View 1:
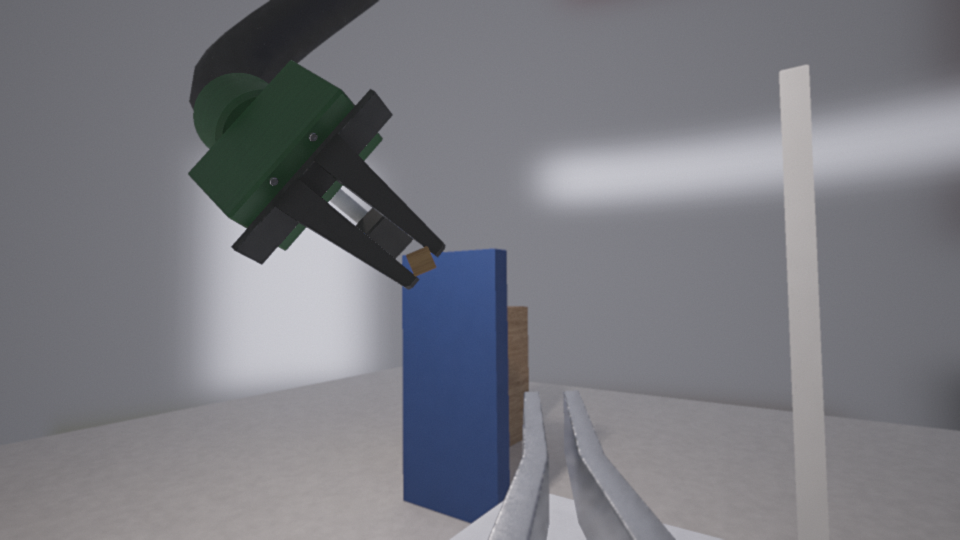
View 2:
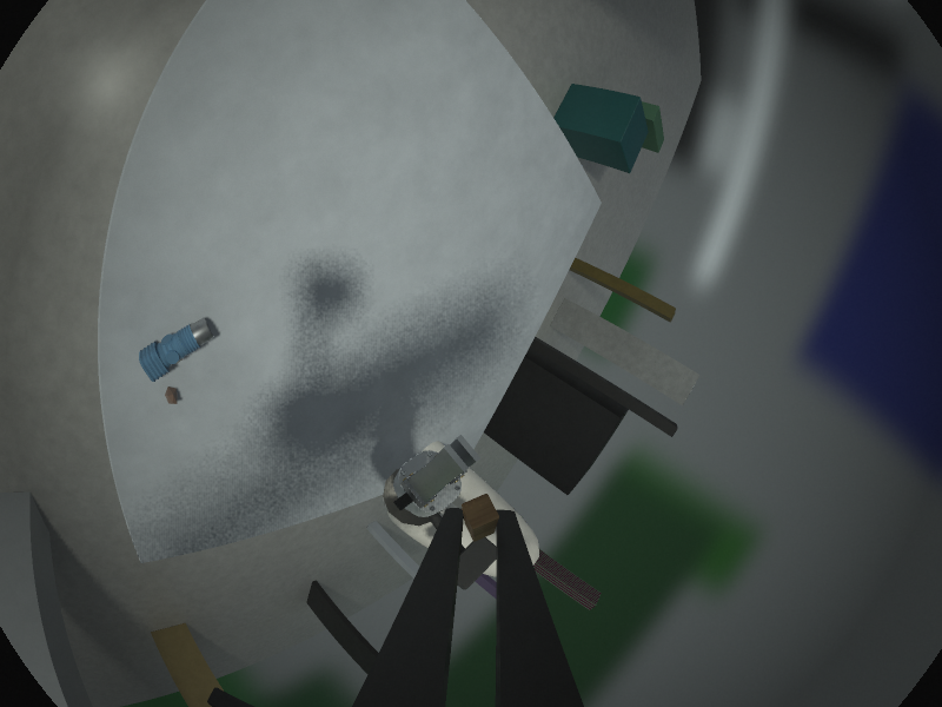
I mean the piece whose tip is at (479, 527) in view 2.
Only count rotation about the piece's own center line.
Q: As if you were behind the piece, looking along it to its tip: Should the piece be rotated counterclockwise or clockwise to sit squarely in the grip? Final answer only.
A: clockwise
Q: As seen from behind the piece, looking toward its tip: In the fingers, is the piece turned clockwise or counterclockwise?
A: counterclockwise
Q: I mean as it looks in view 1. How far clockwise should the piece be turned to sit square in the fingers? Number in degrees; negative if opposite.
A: -27
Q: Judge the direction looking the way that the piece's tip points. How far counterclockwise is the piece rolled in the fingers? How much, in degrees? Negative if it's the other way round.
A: 27
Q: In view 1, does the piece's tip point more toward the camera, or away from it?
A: toward
